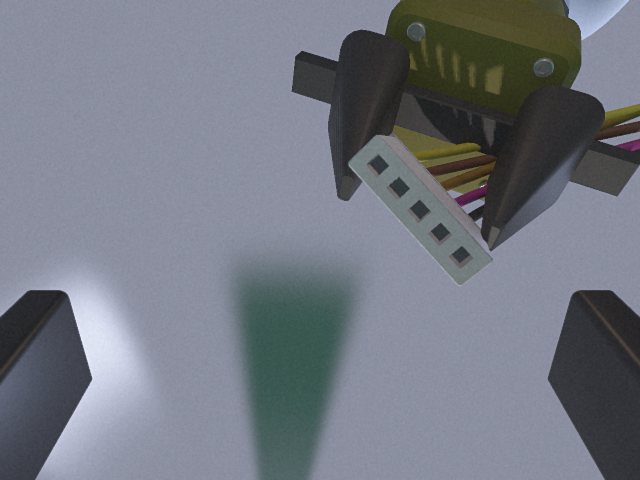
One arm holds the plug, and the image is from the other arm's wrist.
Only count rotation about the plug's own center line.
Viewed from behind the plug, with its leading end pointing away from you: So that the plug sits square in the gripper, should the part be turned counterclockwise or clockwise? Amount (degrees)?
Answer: clockwise, 28.5 degrees
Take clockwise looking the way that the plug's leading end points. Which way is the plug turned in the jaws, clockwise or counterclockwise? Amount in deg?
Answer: counterclockwise, 28.5 degrees
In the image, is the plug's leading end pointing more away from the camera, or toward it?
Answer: toward
